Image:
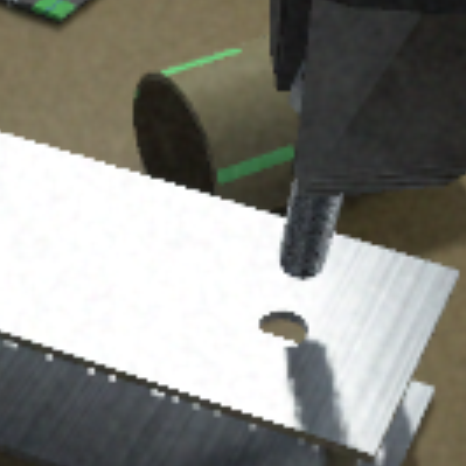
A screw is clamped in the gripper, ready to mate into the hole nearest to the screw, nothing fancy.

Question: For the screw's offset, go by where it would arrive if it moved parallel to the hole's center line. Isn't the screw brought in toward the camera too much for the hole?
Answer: No
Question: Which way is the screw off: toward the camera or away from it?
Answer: Away from the camera, 4.2 mm.
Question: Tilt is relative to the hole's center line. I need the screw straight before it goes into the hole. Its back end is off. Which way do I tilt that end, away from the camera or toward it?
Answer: Away from the camera.
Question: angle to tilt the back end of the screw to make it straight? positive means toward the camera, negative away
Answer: -18°
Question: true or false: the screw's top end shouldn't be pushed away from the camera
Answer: false
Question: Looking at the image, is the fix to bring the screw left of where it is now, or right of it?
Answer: The fix is to bring it left.
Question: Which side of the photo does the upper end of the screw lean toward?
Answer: The right.
